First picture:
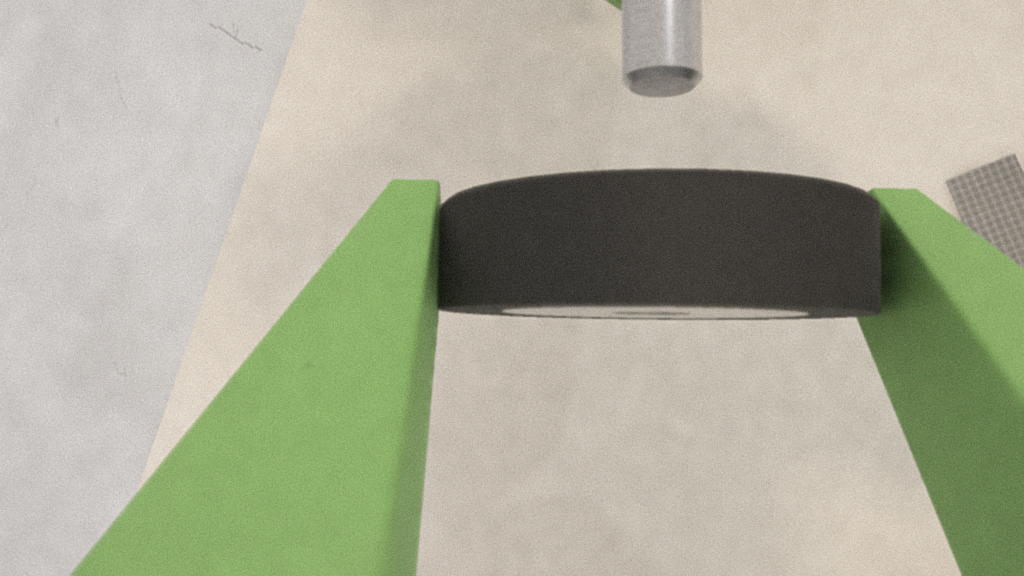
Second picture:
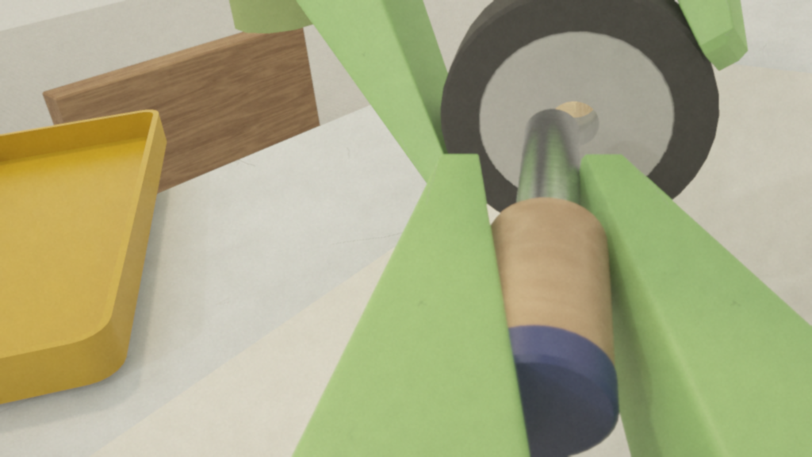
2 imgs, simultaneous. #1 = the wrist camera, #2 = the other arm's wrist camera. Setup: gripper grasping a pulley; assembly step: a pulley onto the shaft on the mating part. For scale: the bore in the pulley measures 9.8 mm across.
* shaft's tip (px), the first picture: [662, 87]
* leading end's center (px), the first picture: [652, 208]
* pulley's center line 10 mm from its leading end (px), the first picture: [651, 288]
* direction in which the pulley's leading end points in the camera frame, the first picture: [0.02, -1.00, 0.07]
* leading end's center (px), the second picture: [573, 124]
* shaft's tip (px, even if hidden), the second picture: [551, 130]
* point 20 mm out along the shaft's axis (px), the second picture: [554, 80]
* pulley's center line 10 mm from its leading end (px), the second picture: [574, 102]
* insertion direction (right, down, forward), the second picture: [-0.18, 0.60, -0.78]
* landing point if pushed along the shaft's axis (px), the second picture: [573, 160]
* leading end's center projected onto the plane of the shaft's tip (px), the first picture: [651, 106]
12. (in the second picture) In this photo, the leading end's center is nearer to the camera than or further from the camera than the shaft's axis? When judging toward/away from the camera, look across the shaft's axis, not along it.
further
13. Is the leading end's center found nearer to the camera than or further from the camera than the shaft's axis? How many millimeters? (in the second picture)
further, 6.1 mm
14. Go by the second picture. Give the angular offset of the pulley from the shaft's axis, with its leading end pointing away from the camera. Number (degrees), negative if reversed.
-2.4
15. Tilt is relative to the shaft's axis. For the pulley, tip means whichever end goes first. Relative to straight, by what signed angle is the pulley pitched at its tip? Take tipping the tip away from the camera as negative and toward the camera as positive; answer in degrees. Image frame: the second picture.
+2.4°
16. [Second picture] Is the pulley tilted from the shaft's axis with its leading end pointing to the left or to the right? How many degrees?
left, 1.6 deg
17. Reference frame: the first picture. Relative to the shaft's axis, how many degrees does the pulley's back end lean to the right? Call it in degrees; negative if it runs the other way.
-0.6
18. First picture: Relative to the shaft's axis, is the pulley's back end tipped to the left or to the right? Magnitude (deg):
left, 0.6 deg
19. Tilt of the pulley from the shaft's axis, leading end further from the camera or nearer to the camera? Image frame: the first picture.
nearer
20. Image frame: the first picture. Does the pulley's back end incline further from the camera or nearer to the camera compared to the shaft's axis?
further
